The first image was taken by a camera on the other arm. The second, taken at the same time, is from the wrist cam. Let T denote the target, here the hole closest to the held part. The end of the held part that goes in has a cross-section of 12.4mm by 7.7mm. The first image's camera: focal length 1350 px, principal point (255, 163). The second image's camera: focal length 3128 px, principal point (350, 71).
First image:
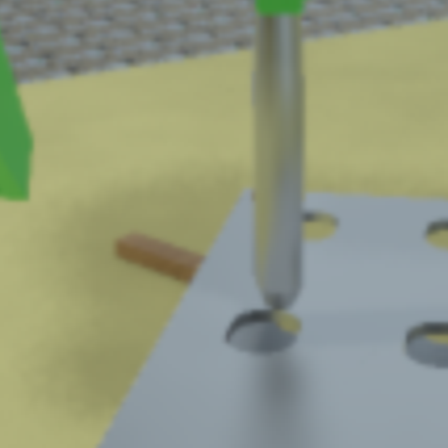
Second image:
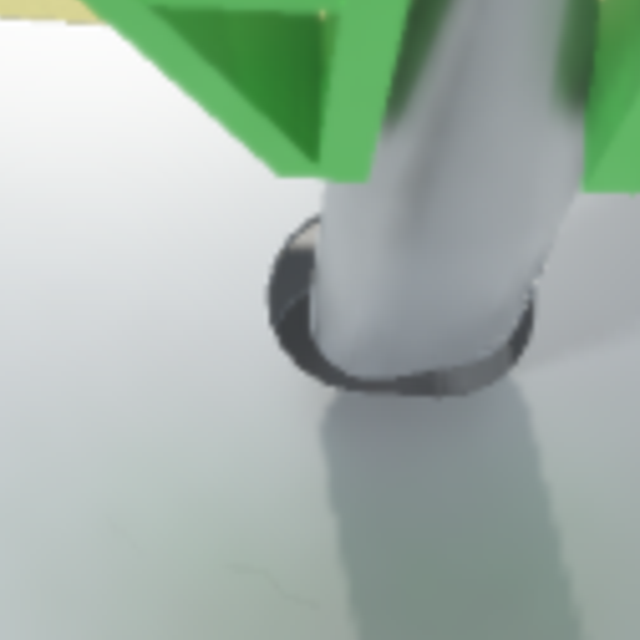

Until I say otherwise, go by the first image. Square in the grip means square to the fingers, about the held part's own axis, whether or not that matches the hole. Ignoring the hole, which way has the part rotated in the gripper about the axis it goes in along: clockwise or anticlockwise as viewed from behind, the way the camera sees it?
anticlockwise
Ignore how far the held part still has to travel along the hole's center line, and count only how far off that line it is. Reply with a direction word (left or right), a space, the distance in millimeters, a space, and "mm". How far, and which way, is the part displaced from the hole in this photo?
right 2 mm
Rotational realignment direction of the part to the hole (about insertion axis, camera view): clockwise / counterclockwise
clockwise
